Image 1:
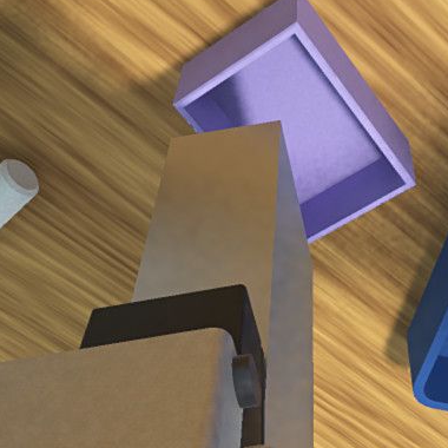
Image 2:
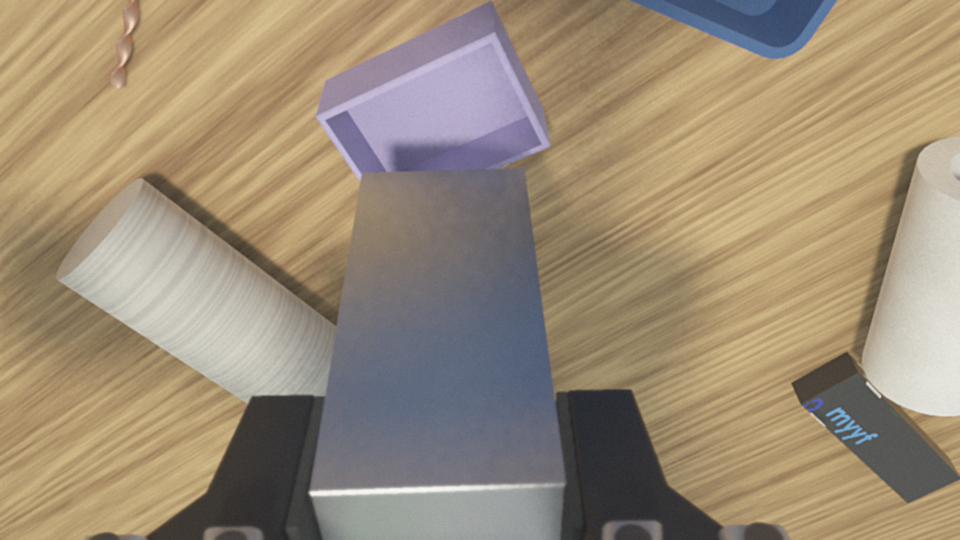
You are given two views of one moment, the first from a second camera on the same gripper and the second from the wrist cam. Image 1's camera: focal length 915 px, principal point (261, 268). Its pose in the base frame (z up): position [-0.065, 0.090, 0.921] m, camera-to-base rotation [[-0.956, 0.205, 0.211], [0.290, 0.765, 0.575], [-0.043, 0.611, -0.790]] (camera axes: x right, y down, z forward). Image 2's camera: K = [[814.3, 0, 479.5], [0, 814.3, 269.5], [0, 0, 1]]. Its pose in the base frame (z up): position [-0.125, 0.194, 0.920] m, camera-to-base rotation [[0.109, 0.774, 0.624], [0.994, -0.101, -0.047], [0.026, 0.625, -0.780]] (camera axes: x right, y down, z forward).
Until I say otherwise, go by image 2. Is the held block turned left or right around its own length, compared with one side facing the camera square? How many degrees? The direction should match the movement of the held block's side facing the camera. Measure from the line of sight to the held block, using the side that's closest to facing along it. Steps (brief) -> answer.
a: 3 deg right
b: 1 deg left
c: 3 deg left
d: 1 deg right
Across its leading end, its midline runs from (367, 212) to (523, 207)
Square to the camera, that would run from (366, 208) to (523, 211)
So it's rolled about 3° left
=> c
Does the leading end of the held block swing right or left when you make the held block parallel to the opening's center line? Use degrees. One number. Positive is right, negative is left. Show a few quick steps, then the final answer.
Leading end at (445, 210)
50 mm back along its center line: (443, 382)
If it were straight, that would be at (443, 382)
The difference has a component of 0.0 px right
At about 6.09 px/mm, that's 0.0 / 6.09 = 0.0 mm
Its back end leans asin(0.0 / 50) = 0° that way
=> 0
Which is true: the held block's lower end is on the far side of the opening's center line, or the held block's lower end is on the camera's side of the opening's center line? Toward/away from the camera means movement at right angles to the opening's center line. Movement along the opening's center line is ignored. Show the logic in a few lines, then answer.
Image 2: leading end at (445, 210), opening at (435, 132)
Image 1: leading end at (245, 204), opening at (297, 146)
Let g be the gap along the axis, d the offset away from image 2's camera, and s the offset to the right in image 2
s ≈ 2.6 mm
In image 2 it looks 16.1 mm out along the axis: 0.49 g + 0.87 d - 0.01 s = 16.1
In image 1 it looks -9.5 mm across the axis (right is positive): -0.99 d + 0.13 s = -9.5
Solving: g = 15.3 mm, d = 9.9 mm
=> far side
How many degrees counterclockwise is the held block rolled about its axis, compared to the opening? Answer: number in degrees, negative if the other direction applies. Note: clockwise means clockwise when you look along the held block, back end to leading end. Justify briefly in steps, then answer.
Across its leading end, its midline runs from (367, 212) to (523, 207)
Matched to the opening, that would run from (377, 238) to (517, 180)
So it's rolled about 24° clockwise
=> -24
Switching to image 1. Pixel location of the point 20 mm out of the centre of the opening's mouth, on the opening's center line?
(295, 202)
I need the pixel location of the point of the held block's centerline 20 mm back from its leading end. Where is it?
(238, 269)
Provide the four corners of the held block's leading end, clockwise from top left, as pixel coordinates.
(171, 137), (280, 119), (313, 266), (214, 279)
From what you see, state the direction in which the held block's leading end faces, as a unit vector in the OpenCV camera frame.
[0.04, -0.61, 0.79]
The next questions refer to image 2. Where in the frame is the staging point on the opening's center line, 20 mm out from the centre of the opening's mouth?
(433, 181)
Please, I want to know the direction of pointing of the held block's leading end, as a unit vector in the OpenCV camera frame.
[-0.03, -0.63, 0.78]
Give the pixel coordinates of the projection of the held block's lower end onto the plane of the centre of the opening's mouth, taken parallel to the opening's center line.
(446, 171)
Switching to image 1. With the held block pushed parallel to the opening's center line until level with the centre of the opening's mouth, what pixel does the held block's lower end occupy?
(249, 162)
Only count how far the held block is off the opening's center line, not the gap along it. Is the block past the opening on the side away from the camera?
Yes
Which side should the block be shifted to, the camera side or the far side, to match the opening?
The camera side, 4.4 mm.
